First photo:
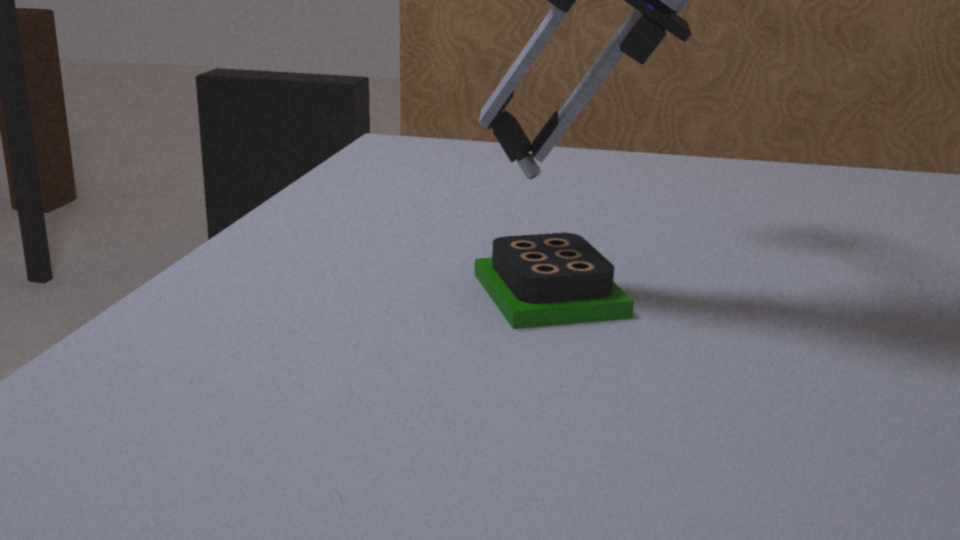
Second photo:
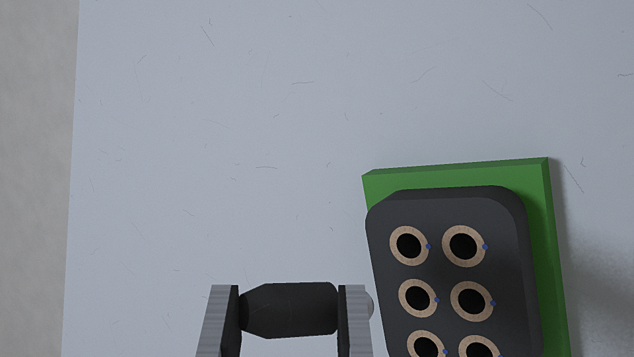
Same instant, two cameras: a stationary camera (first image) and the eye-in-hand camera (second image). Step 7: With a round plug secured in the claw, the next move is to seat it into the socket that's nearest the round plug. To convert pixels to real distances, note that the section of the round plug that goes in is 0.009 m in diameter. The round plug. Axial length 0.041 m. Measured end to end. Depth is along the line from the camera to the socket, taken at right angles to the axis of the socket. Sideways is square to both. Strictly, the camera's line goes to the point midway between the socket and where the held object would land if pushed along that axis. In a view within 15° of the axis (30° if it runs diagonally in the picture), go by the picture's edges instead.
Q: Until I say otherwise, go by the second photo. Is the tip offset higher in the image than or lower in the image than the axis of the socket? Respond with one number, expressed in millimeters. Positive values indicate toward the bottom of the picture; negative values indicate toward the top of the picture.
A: 5.7

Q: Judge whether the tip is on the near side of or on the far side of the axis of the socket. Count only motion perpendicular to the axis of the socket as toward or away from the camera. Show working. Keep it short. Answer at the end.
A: The second photo: tip at (368, 306), socket at (408, 245)
The first photo: tip at (535, 176), socket at (523, 244)
Let g be the gap along the axis, d the offset away from the second photo's camera, and s the offset downward in the second photo
s ≈ 5.7 mm
In the second photo it looks 21.2 mm out along the axis: 0.53 g + 0.85 d - 0.02 s = 21.2
In the first photo it looks 38.8 mm out along the axis: 0.95 g - 0.27 d - 0.18 s = 38.8
Solving: g = 41.7 mm, d = -0.9 mm
=> near side

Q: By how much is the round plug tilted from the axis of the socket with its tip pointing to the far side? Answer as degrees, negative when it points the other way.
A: -13

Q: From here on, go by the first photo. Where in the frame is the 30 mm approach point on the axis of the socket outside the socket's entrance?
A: (525, 195)

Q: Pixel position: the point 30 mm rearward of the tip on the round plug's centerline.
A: (507, 131)

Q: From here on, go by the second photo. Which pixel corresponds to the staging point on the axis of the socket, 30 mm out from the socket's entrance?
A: (371, 278)

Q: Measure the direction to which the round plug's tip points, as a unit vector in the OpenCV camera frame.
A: [0.89, 0.06, 0.46]

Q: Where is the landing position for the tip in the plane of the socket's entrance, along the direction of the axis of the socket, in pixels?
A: (421, 256)

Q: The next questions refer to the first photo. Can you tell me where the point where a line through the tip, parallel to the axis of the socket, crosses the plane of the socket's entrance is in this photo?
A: (532, 246)
